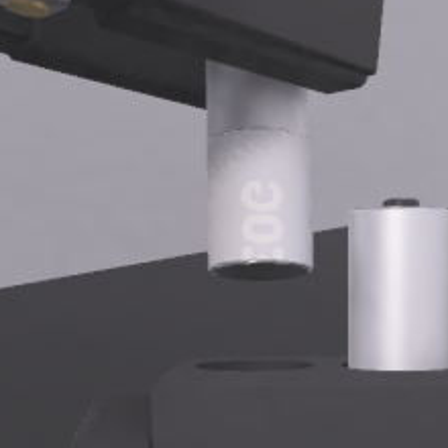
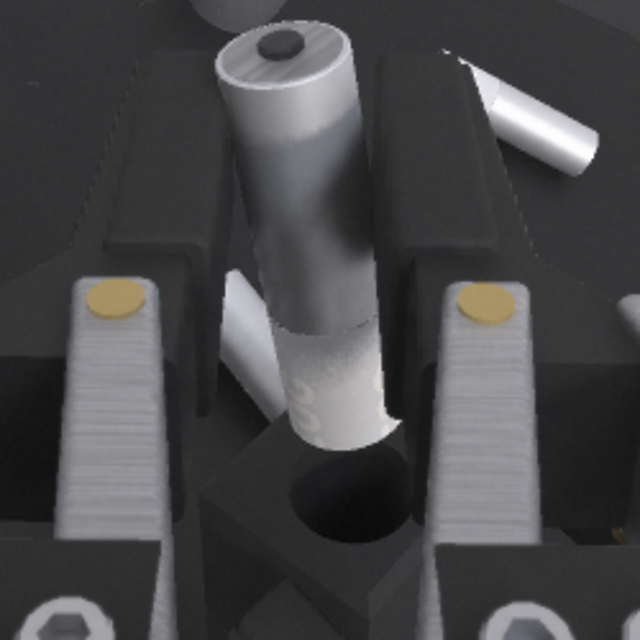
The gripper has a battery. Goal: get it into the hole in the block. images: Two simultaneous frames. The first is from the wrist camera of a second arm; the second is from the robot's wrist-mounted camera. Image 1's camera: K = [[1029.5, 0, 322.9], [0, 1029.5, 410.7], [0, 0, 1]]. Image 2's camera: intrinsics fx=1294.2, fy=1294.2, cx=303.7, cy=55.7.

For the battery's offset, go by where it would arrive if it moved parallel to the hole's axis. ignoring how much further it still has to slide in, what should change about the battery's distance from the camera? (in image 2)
make it closer

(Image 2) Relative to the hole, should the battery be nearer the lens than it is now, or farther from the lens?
Nearer

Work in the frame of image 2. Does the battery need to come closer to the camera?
Yes.

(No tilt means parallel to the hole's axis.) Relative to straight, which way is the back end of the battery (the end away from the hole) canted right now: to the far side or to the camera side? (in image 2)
Far side

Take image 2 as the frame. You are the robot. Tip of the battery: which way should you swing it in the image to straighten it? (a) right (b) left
b

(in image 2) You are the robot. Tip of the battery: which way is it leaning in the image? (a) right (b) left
a

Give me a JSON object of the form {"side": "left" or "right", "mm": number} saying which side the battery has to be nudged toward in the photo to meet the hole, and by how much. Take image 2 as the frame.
{"side": "right", "mm": 0.9}
